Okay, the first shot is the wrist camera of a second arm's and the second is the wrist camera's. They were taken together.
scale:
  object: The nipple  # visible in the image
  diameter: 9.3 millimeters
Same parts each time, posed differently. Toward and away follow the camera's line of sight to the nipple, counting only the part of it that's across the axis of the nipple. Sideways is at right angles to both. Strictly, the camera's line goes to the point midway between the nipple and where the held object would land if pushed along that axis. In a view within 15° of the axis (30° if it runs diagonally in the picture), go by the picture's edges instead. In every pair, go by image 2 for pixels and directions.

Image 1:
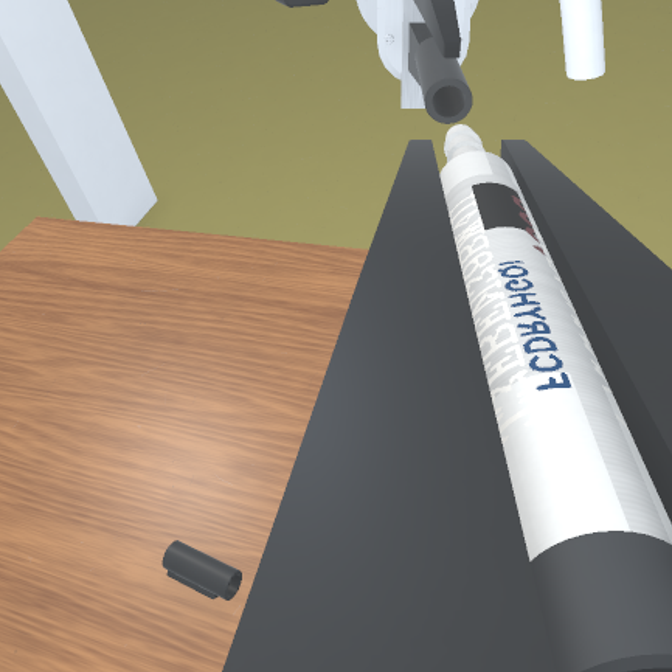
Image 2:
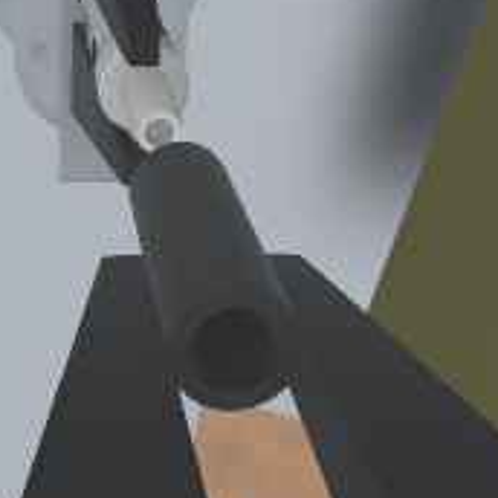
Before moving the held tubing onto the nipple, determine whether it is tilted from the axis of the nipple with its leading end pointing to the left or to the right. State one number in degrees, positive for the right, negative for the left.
0
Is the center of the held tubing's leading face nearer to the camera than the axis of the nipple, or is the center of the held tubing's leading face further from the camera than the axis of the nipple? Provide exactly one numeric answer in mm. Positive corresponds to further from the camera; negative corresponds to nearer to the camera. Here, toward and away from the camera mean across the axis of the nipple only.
0.0
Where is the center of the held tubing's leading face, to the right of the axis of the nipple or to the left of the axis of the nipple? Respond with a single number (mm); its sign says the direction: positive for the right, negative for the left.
0.0
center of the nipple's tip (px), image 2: (158, 132)
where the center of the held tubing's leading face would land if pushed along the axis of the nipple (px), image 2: (158, 132)
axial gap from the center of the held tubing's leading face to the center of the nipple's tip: 28.9 mm

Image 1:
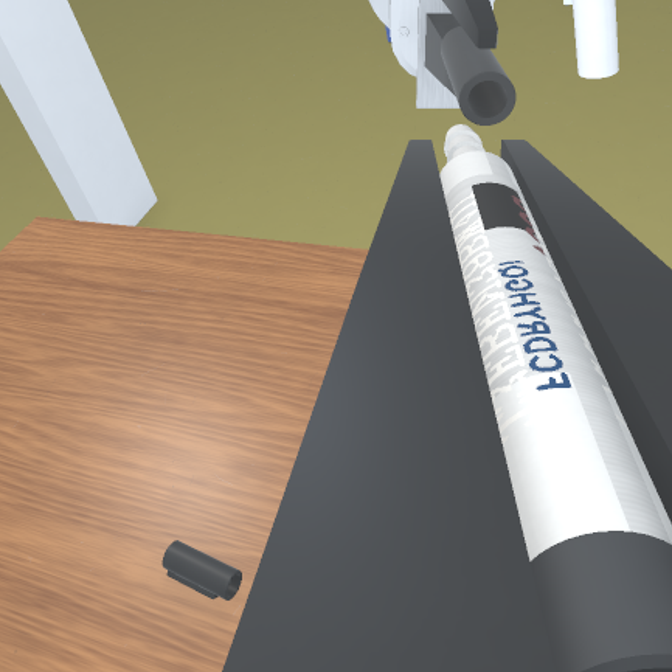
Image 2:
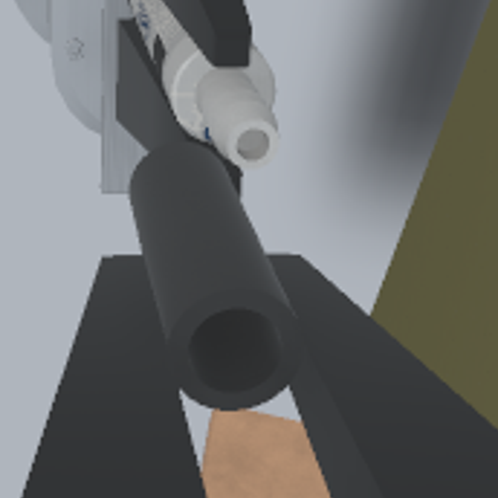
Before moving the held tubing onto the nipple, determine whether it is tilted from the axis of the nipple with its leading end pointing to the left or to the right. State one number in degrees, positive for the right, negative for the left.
0
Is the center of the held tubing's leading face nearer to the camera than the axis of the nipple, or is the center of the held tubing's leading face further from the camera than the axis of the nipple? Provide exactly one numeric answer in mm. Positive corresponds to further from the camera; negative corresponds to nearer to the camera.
1.2
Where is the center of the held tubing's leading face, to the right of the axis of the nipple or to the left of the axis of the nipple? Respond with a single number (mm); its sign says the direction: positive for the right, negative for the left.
-11.9
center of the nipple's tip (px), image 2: (253, 144)
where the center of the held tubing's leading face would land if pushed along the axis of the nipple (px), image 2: (178, 188)
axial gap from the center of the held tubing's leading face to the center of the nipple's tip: 0.2 mm

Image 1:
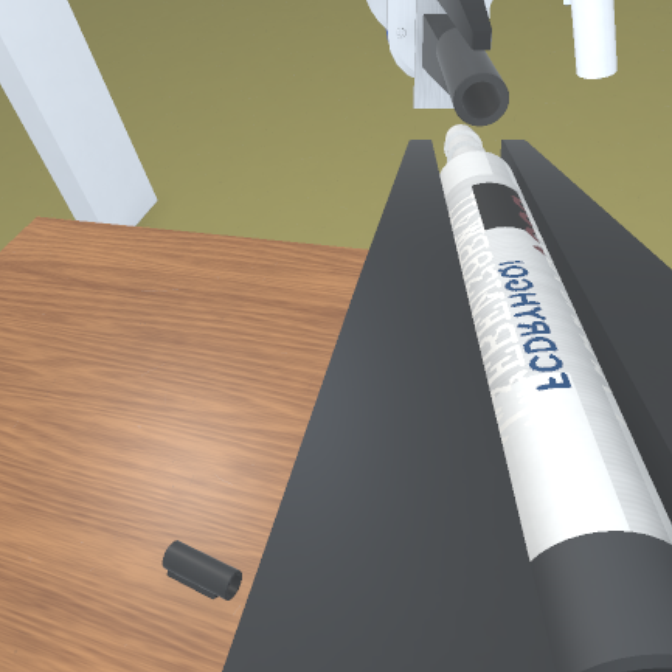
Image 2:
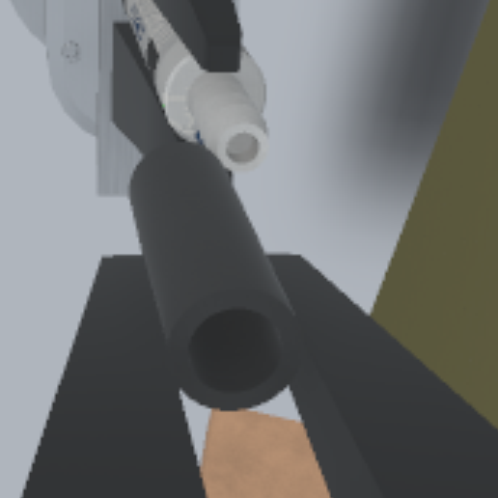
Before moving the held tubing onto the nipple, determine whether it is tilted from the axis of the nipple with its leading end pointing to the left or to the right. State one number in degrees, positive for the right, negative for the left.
0
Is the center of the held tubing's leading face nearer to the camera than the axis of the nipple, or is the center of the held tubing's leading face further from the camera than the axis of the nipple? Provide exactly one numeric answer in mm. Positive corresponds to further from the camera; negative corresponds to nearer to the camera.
0.7
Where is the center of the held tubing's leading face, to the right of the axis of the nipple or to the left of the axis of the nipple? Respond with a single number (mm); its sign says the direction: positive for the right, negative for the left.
-10.5
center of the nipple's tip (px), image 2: (242, 148)
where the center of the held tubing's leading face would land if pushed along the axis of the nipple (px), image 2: (176, 183)
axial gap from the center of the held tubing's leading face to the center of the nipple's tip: 2.4 mm

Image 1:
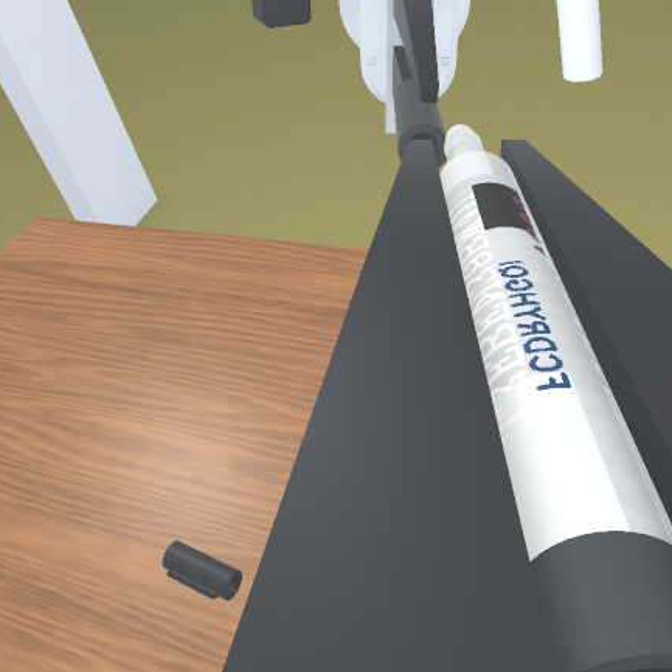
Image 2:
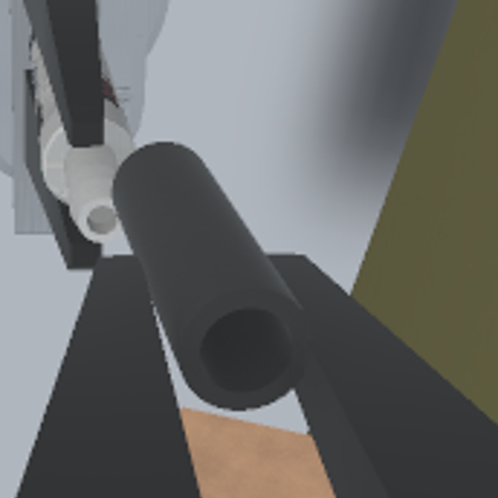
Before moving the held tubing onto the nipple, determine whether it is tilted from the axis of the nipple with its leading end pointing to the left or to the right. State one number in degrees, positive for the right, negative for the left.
-3
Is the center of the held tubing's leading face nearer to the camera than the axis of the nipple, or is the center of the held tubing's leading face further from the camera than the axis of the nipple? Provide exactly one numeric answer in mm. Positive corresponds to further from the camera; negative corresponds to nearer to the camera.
-5.9
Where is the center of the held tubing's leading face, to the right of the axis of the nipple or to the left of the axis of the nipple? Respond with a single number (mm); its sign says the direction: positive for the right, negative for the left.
9.5
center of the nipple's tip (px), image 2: (102, 220)
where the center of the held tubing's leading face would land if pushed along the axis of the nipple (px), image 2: (152, 167)
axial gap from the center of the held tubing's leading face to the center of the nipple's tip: 10.4 mm

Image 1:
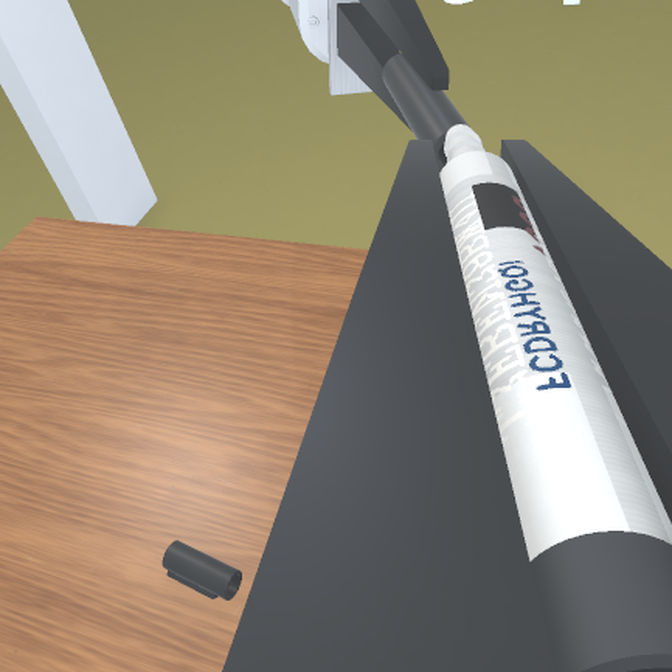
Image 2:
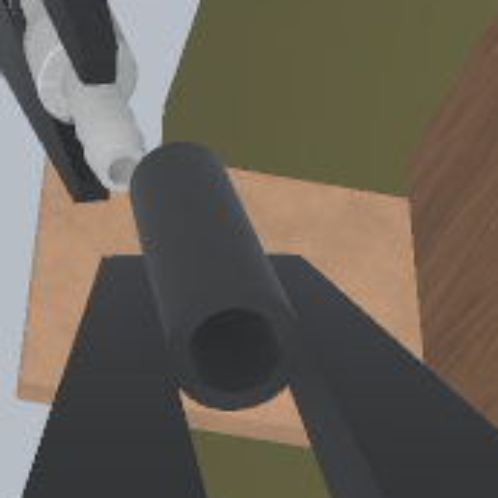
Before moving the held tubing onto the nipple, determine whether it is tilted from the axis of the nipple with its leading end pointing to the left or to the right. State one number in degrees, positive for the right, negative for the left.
2
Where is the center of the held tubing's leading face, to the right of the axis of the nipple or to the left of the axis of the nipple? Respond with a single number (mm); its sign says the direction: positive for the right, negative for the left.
6.2
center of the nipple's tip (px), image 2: (123, 170)
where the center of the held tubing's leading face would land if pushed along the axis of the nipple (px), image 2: (168, 166)
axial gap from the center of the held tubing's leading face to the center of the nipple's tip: 6.2 mm

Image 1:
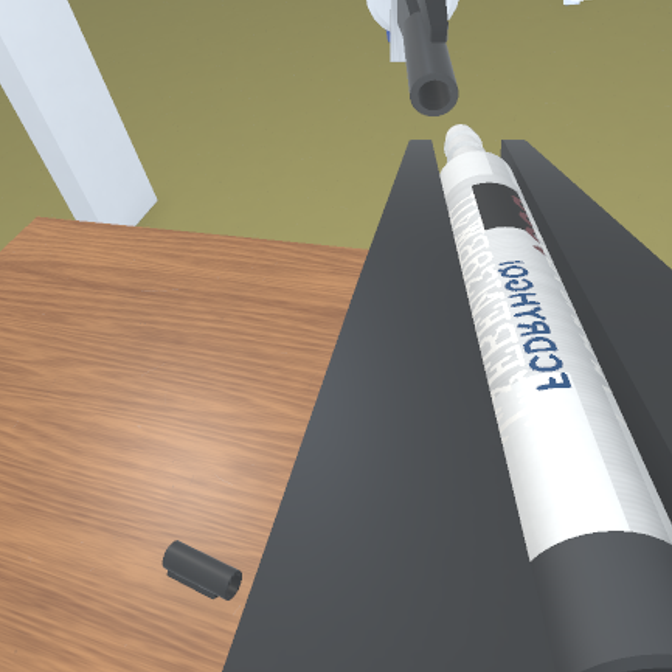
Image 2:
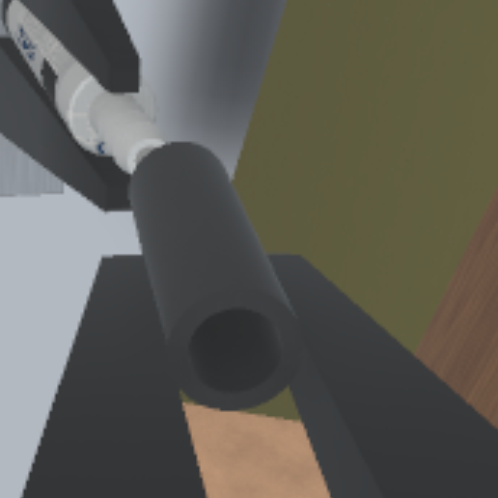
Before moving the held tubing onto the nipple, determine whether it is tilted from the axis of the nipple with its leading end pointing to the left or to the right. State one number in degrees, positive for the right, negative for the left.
8
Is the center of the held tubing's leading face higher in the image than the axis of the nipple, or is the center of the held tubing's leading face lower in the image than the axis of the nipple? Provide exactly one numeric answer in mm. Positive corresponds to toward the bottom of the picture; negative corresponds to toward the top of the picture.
-4.4
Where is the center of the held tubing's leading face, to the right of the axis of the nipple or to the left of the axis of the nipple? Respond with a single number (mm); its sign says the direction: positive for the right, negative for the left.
-2.5
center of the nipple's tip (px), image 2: (149, 159)
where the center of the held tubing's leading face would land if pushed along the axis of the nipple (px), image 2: (135, 134)
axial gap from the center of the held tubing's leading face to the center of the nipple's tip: 27.2 mm
